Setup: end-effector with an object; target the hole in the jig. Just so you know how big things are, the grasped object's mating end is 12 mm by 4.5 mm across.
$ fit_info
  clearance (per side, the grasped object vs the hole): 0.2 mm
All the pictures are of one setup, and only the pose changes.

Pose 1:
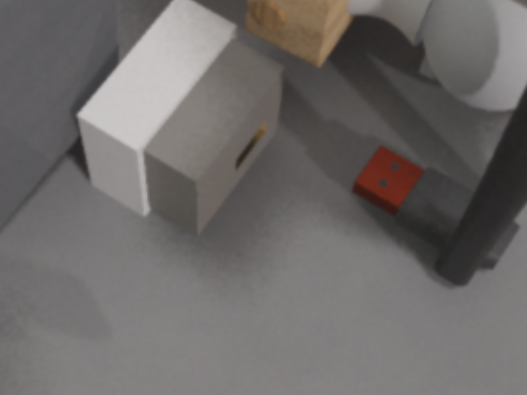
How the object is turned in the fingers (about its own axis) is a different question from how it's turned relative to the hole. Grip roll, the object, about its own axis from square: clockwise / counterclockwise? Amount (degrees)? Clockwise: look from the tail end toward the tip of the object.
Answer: 0°
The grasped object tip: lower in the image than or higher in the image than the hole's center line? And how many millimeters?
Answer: Higher, 8 mm
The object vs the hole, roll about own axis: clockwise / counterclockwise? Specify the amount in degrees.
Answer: Clockwise, 1°

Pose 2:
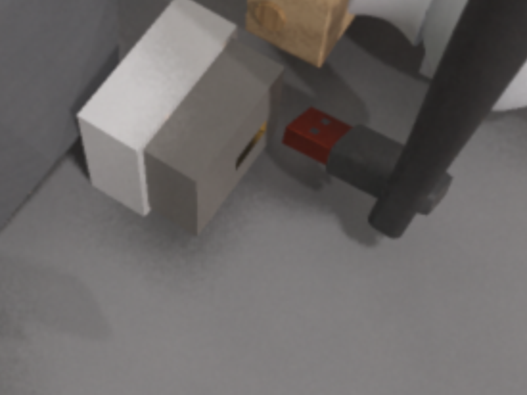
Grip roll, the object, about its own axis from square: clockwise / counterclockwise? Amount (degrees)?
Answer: Clockwise, 23°
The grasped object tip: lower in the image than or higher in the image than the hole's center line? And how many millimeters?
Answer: Higher, 9 mm
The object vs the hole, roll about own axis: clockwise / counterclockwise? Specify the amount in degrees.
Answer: Clockwise, 23°

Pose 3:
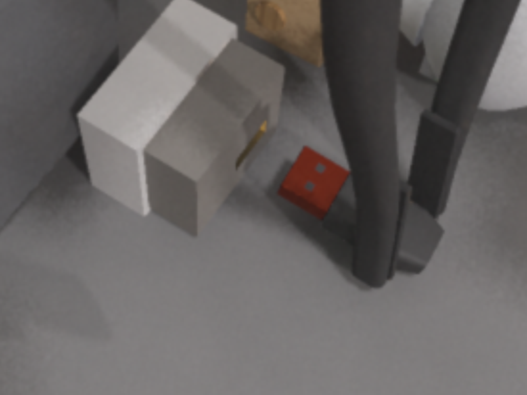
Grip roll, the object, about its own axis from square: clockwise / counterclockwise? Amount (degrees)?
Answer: Clockwise, 1°
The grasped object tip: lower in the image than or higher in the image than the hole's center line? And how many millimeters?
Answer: 0 mm
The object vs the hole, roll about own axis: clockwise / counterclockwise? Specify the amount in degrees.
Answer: Clockwise, 2°

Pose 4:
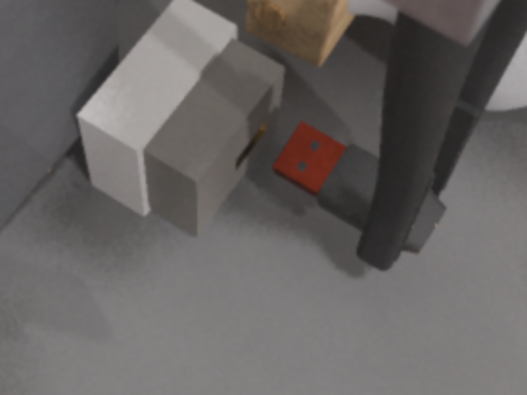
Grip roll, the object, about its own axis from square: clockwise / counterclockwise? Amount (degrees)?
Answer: Counterclockwise, 16°
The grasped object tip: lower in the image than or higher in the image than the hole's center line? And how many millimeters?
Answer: Higher, 4 mm
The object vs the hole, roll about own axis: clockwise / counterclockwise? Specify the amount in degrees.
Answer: Counterclockwise, 16°

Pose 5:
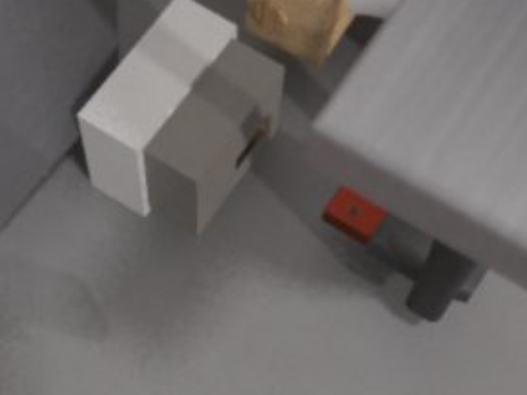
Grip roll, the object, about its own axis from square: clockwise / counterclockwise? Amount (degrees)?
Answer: Clockwise, 3°
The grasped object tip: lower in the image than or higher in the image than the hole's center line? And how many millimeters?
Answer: 0 mm
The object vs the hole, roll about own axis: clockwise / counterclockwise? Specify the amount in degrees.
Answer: 0°

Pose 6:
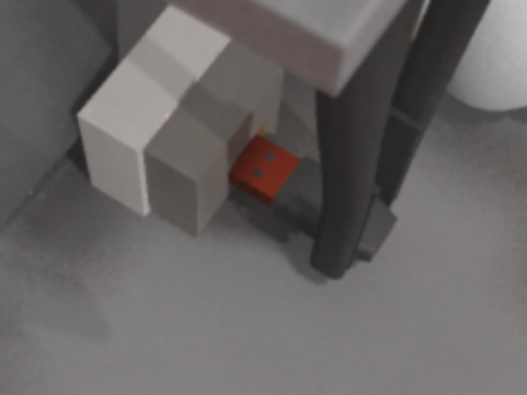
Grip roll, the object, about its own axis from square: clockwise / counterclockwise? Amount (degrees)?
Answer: 0°
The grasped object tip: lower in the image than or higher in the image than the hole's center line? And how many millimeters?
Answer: Lower, 3 mm
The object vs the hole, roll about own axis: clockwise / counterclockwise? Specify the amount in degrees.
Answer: 0°

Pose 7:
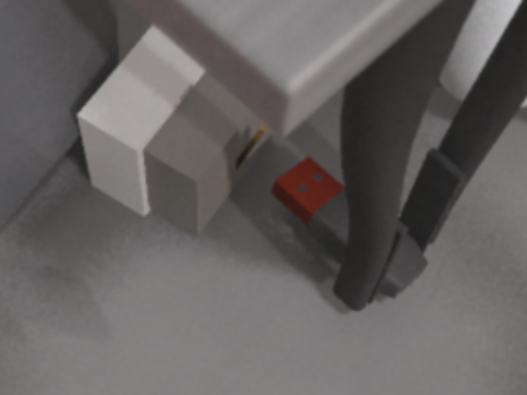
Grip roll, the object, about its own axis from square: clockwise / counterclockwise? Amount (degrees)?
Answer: Clockwise, 14°
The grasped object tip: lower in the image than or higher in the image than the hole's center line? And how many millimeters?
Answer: Lower, 1 mm
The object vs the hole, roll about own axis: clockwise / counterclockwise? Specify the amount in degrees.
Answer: Clockwise, 14°

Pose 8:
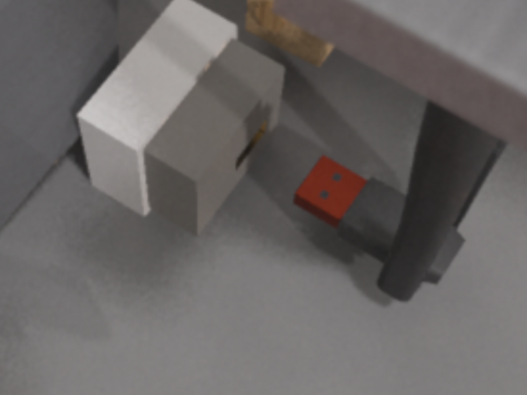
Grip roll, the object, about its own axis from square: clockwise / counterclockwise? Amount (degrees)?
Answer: 0°
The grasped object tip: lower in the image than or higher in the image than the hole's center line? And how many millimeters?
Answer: 0 mm
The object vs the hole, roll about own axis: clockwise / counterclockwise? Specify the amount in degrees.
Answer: 0°
